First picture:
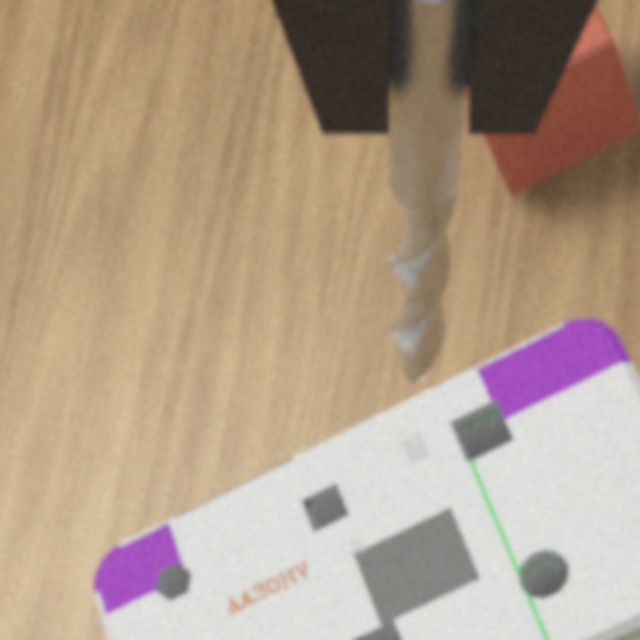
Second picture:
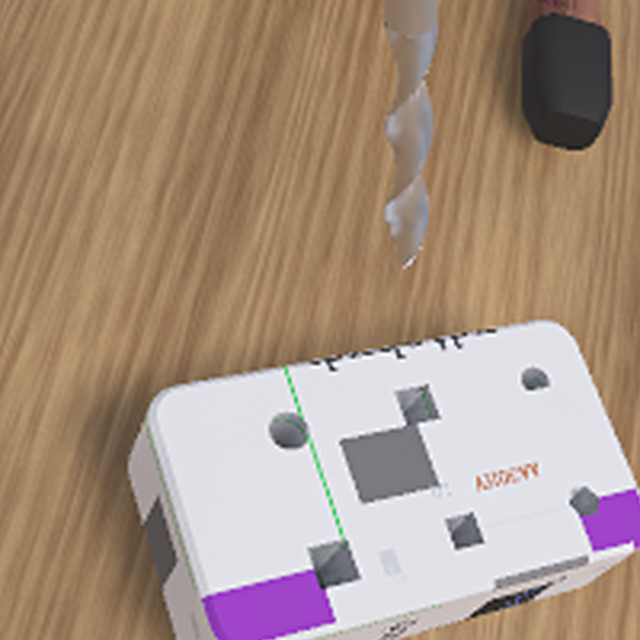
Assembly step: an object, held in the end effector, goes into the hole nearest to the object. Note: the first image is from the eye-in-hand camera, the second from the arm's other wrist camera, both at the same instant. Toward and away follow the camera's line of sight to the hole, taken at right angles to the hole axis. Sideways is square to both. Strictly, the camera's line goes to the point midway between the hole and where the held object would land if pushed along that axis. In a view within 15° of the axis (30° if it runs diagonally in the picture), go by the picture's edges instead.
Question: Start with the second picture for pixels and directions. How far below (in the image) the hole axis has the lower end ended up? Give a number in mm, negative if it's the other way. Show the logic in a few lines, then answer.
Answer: Lower end at [404, 249], hole at [289, 430]
Gap along the axis ≈ 49.1 mm
Pushed straight in, it lands at [289, 431]
Its miss has a component of 0.4 px down in the image
Scale that way ≈ 6.56 px/mm
Offset = 0.4 / 6.56 = 0.1 mm
Final answer: 0.1
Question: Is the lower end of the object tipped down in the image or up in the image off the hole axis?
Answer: Down
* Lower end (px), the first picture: [414, 356]
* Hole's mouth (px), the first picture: [543, 573]
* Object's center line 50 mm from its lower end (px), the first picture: [431, 21]
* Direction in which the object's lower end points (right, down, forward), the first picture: [0.00, 0.17, 0.99]
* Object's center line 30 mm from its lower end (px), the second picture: [410, 29]
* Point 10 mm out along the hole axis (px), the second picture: [308, 400]
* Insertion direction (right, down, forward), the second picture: [-0.31, 0.42, 0.85]
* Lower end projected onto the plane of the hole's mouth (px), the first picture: [543, 573]
